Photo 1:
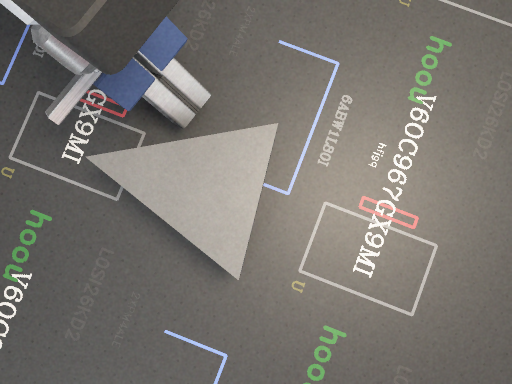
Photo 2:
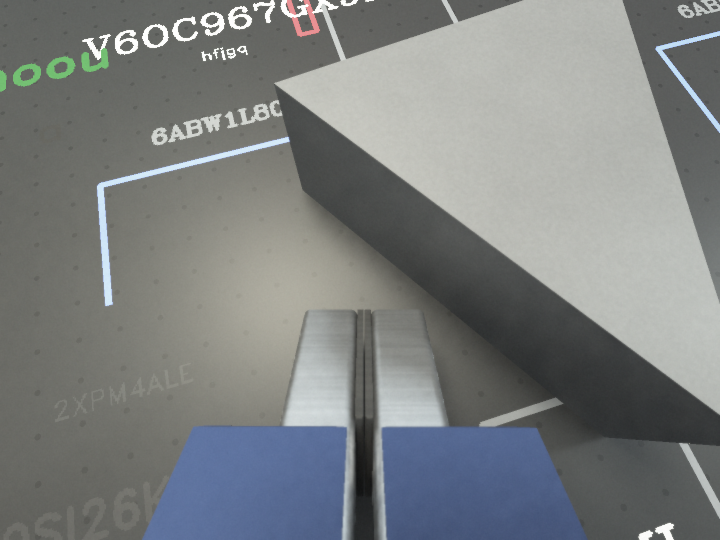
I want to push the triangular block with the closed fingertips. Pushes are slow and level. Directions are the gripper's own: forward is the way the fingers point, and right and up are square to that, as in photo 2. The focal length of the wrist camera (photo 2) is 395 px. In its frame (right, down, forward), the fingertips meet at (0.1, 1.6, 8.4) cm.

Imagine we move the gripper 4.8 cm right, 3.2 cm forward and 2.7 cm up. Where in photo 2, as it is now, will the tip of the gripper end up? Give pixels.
(557, 176)

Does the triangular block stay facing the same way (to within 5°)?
No

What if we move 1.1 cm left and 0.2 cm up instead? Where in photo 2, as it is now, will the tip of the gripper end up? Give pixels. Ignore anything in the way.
(311, 338)

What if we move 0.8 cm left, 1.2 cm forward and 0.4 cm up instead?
(328, 300)
